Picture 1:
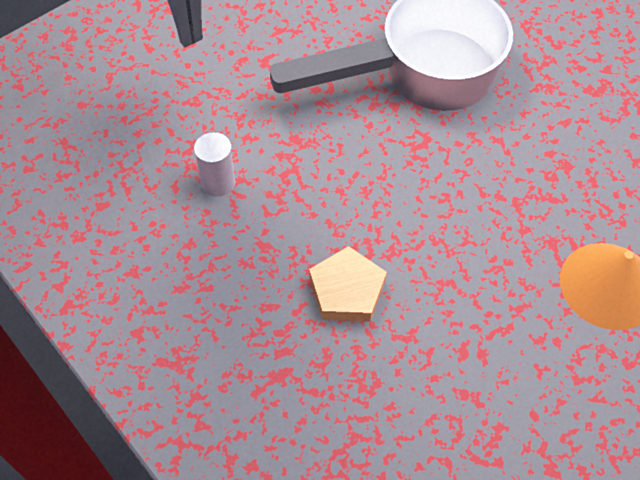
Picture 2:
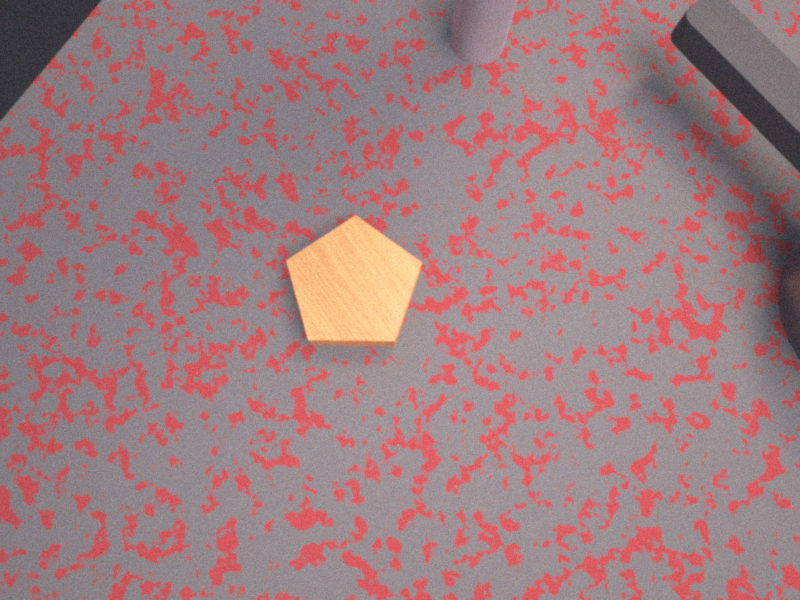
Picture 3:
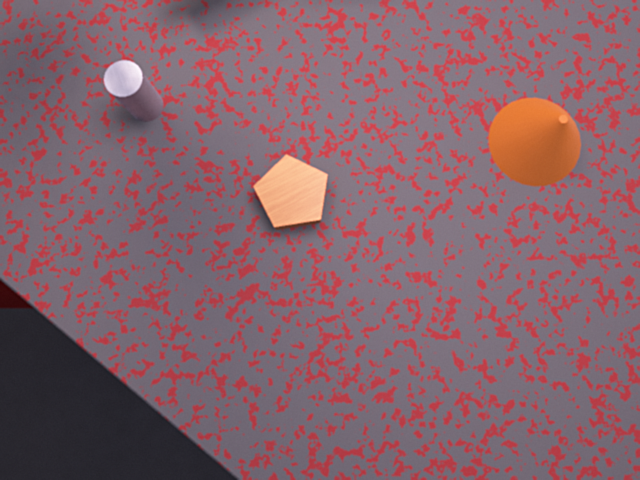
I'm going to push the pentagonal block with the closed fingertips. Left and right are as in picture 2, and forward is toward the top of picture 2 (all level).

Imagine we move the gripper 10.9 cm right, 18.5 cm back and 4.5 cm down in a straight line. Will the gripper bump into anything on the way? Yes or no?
No
